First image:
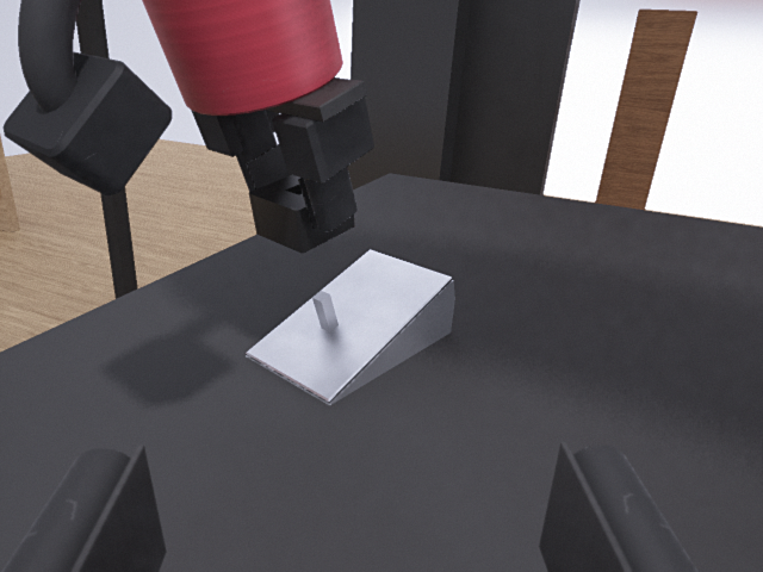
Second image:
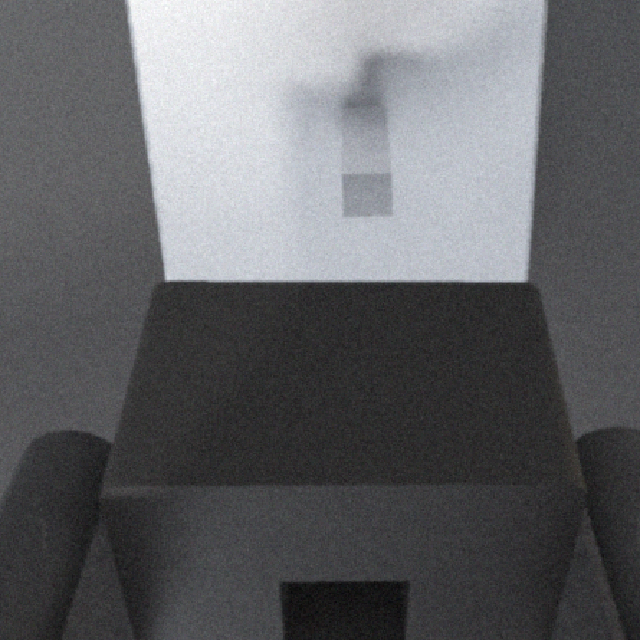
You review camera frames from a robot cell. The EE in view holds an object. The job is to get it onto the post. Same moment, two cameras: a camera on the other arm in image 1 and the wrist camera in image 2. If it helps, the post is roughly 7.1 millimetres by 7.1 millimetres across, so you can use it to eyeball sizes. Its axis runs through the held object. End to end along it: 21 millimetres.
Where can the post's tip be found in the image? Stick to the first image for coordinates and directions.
x=321, y=296
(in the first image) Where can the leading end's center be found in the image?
x=305, y=230
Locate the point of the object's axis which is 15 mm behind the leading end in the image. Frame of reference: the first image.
x=301, y=201
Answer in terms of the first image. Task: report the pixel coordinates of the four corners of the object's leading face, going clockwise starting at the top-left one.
x=255, y=234, x=308, y=209, x=356, y=226, x=303, y=254
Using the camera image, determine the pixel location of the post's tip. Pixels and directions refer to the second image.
x=367, y=195
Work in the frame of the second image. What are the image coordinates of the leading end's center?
x=346, y=407
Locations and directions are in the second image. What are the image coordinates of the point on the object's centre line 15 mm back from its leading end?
x=345, y=544
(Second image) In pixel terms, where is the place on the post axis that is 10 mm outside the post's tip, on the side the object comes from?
x=368, y=232
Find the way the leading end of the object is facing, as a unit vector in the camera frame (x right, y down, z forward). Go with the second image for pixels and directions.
[-0.02, -0.59, 0.81]
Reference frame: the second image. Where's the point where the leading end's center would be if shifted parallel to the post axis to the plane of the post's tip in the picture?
x=347, y=196
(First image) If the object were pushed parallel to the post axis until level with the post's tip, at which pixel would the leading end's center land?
x=325, y=297
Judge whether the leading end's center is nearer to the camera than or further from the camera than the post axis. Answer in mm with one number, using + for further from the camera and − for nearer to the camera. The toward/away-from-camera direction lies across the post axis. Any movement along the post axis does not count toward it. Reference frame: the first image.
-2
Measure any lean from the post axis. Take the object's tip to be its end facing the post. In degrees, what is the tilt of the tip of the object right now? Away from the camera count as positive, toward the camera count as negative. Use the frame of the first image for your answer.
-4.5°
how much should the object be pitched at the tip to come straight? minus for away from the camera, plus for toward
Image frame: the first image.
-4.5°
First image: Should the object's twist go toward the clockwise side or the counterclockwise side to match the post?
counterclockwise
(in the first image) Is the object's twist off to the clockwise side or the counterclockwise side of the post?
clockwise
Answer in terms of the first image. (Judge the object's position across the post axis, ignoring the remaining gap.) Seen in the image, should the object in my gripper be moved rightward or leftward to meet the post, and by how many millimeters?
Leftward, 2 mm
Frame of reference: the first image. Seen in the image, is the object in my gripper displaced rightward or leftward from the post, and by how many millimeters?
Rightward, 2 mm
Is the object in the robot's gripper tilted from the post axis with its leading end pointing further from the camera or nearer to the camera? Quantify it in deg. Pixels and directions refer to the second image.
8.3° nearer
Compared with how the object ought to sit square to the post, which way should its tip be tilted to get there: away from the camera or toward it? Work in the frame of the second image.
Away from the camera
